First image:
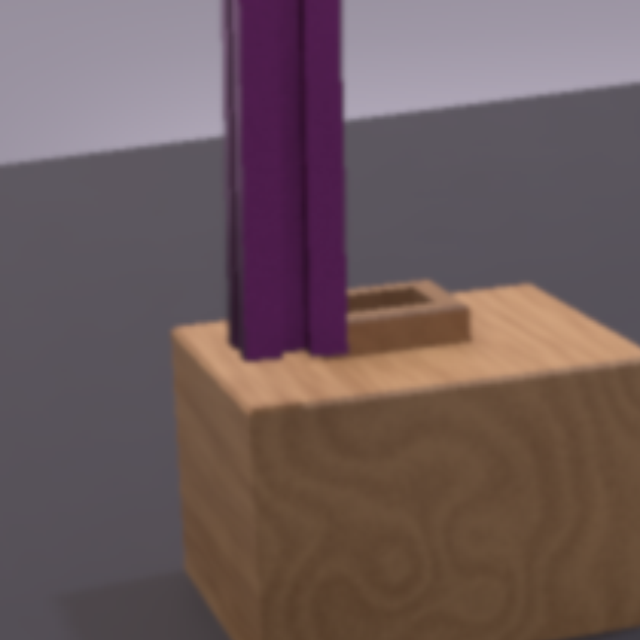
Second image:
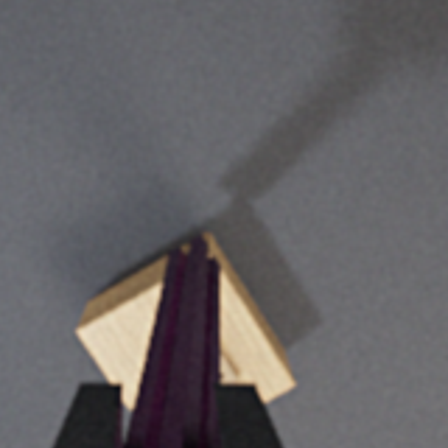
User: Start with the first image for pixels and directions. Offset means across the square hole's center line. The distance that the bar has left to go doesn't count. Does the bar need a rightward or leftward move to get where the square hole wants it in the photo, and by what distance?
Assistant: Rightward, 10 mm
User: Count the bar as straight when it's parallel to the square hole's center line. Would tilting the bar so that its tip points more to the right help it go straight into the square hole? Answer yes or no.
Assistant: yes
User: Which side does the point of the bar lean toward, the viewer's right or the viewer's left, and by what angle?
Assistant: The viewer's left, 2°
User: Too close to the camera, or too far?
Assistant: Too close.
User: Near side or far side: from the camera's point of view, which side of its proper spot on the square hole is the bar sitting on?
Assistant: Near side
